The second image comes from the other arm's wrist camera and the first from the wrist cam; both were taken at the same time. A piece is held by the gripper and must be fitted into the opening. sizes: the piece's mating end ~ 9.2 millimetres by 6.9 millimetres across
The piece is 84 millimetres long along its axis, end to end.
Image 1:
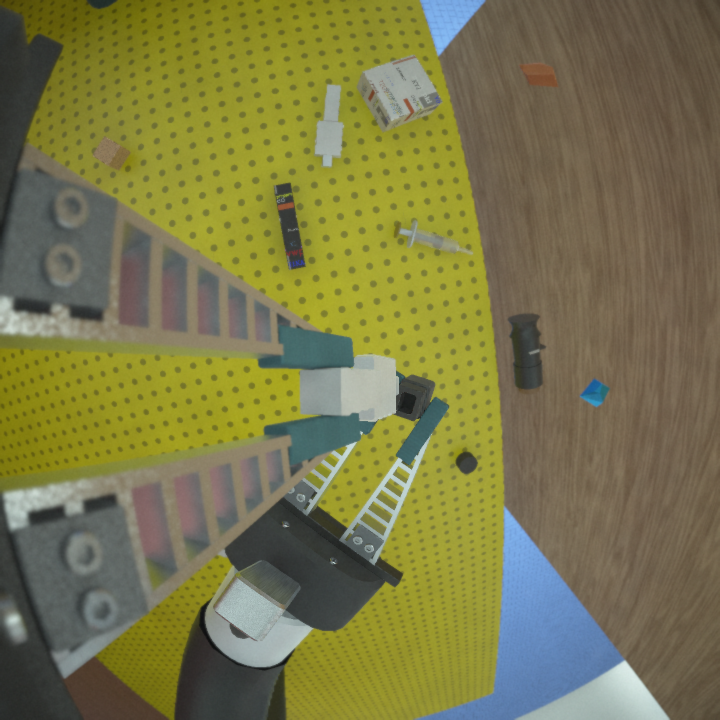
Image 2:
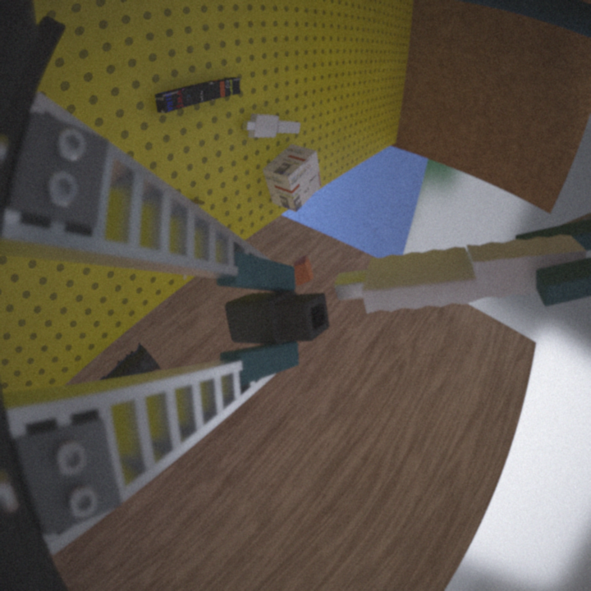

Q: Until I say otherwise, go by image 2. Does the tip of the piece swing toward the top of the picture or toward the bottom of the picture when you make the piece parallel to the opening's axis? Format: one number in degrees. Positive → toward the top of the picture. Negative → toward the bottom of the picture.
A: 3
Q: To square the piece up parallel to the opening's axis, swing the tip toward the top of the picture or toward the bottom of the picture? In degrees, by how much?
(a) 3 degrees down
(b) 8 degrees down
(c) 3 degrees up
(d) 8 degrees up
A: c
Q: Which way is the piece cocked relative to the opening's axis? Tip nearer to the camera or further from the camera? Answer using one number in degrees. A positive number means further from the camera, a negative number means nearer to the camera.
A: -6
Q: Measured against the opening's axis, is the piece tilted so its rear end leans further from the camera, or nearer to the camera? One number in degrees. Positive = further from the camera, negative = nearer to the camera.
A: 6
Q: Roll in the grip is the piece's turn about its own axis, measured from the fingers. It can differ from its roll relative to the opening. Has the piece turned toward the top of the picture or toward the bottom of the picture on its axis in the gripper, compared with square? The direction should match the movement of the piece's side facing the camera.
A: up
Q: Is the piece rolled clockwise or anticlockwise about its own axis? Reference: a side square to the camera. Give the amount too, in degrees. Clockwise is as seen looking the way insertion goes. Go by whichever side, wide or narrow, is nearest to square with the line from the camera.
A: 28 degrees anticlockwise
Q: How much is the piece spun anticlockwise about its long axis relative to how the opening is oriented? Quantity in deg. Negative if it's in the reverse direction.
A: 19
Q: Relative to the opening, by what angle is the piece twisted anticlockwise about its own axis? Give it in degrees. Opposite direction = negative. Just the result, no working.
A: 19
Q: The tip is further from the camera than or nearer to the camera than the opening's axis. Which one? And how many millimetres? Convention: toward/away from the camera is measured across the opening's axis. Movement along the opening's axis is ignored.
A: 5 mm further
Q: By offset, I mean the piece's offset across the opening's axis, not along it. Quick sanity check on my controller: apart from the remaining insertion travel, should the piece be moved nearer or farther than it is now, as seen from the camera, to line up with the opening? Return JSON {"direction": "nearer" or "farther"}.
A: {"direction": "nearer"}
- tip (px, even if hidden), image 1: (392, 385)
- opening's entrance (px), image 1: (406, 403)
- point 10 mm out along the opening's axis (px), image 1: (402, 407)
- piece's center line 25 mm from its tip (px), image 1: (378, 386)
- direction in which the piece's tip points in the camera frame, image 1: [0.31, 0.04, 0.95]
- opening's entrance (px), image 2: (318, 316)
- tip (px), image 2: (338, 286)
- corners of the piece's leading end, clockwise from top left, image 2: (339, 272), (343, 288), (338, 301), (333, 284)
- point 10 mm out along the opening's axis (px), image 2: (345, 315)
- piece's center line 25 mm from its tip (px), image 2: (410, 278)
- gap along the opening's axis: 6 mm
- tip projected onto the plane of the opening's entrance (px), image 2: (324, 287)
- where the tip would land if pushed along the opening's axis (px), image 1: (395, 384)
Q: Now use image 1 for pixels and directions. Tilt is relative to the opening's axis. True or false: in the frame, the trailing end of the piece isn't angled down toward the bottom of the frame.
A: True
